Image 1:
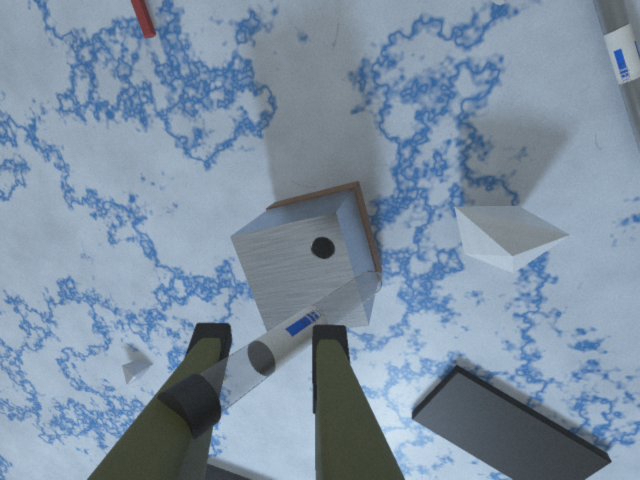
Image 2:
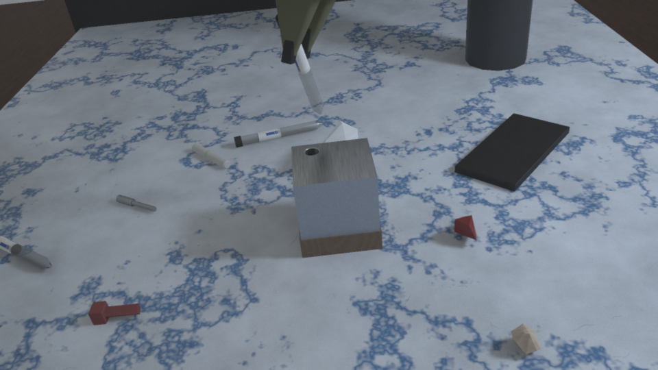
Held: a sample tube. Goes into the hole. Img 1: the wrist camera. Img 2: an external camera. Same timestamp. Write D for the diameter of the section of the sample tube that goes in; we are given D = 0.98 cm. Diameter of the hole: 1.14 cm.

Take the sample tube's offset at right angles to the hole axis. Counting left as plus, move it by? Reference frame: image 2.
10.5 mm

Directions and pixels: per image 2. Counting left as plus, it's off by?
-10.5 mm

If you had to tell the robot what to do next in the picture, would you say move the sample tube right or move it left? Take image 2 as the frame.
I'd say move it left.

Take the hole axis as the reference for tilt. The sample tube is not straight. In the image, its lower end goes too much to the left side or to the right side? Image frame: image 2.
right

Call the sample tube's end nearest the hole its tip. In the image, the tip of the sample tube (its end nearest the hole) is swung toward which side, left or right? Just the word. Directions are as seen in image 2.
right

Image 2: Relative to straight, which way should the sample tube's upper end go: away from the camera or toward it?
Its upper end should go away from the camera.

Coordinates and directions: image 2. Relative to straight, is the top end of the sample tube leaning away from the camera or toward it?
It leans 18 degrees toward the camera.

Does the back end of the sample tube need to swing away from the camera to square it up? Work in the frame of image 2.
Yes

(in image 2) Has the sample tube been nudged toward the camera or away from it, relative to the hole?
Away from it
